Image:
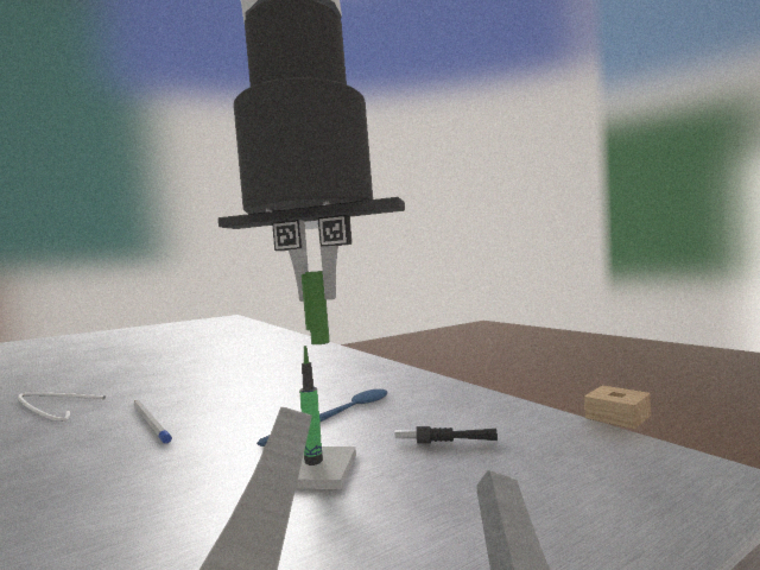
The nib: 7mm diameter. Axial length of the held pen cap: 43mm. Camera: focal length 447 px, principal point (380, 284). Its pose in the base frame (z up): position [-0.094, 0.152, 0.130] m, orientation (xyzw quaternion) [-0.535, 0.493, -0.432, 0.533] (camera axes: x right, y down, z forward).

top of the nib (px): (305, 345)
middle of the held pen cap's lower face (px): (320, 343)
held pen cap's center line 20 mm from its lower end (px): (317, 310)
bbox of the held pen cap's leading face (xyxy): [311, 341, 329, 345]
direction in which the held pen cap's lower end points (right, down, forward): [0.08, 1.00, 0.04]
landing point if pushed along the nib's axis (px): (320, 347)
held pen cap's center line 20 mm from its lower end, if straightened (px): (318, 310)
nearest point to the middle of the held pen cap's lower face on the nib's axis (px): (304, 341)

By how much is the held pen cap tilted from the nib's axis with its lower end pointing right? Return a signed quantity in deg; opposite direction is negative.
+1

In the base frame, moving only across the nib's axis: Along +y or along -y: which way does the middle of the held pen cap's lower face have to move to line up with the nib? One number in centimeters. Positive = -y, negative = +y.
-1.2

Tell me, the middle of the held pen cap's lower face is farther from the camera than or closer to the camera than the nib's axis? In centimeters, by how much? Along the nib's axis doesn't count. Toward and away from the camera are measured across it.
Can't tell exactly from this view: probably between 2.2 cm closer and 0.5 cm closer. I'd look again from closer, or from another side.

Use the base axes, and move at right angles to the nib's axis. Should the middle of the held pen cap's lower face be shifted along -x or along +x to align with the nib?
+x

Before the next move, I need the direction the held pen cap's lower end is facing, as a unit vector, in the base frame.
[-0.02, -0.02, -1.00]

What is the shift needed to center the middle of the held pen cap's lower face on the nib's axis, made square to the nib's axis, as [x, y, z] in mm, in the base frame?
[7.0, 12.0, 0.0]

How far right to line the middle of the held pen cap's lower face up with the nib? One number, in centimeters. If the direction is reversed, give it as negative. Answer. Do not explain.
-0.9
